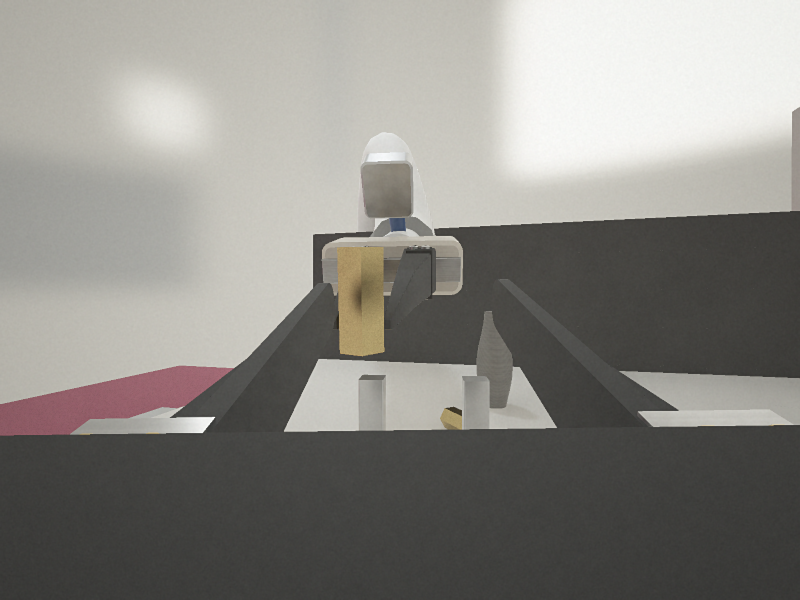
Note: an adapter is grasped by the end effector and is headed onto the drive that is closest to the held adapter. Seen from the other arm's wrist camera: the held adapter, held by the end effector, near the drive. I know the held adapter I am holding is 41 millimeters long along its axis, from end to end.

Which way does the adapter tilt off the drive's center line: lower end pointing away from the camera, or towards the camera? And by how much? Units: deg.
7° away

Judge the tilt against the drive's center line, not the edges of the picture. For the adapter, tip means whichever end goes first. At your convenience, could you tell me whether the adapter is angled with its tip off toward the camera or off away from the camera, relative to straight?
Away

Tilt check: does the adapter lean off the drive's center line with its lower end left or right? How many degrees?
1° right

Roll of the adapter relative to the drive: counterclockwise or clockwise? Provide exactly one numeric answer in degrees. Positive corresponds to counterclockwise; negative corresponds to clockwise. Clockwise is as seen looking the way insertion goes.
11

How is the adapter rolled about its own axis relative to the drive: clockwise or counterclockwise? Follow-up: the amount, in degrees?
11° counterclockwise

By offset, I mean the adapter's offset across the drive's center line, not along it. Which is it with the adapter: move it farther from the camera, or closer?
Move it closer to the camera, 5 mm.

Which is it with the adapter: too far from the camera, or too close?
Too far from the camera, 5 mm.

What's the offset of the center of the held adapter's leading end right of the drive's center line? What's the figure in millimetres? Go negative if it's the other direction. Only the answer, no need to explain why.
-4

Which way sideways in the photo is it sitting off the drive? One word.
left
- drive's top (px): (372, 377)
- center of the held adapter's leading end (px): (361, 349)
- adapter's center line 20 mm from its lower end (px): (361, 300)
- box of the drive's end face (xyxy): [358, 374, 386, 380]
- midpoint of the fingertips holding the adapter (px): (360, 324)
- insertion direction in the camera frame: [0.00, 1.00, 0.01]
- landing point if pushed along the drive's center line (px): (362, 375)
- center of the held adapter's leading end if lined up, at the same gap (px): (372, 351)
